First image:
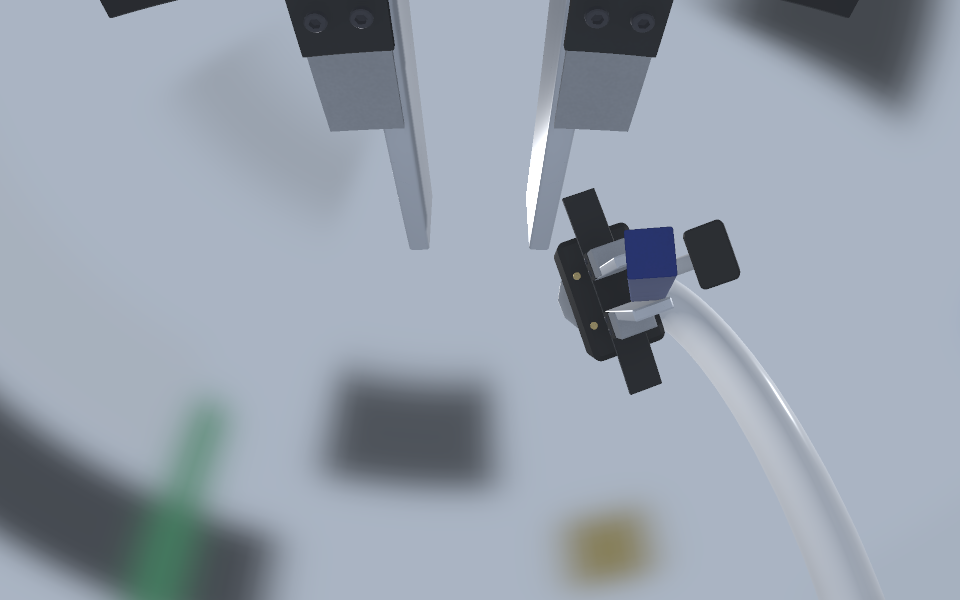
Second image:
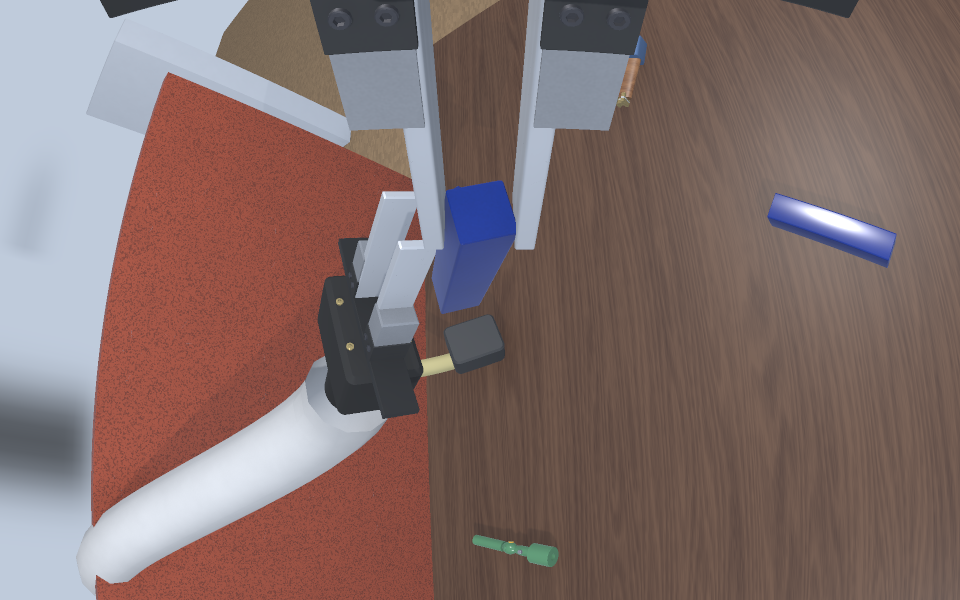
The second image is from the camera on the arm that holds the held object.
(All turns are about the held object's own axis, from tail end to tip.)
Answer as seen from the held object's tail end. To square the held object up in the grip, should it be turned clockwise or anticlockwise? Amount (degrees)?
clockwise, 16 deg
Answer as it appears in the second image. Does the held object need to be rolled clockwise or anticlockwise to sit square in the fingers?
clockwise
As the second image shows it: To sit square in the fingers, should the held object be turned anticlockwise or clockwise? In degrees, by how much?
clockwise, 16 deg
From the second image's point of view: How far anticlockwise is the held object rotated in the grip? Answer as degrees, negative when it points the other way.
+16
